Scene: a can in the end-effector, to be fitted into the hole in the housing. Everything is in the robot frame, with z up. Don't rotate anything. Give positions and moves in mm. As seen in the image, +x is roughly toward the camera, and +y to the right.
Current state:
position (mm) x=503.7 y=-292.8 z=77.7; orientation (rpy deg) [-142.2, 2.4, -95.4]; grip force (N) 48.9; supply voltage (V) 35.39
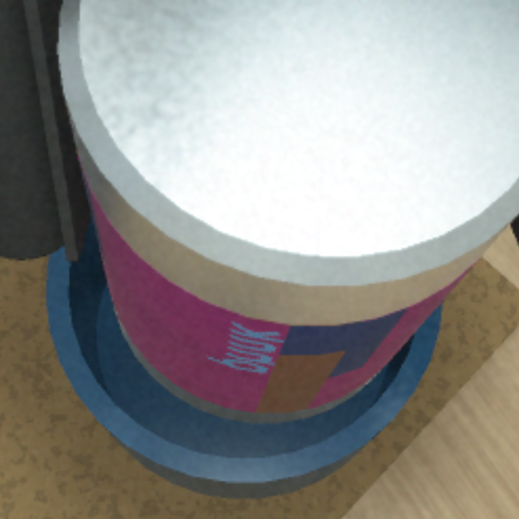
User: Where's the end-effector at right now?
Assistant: x=503.7 y=-292.8 z=77.7
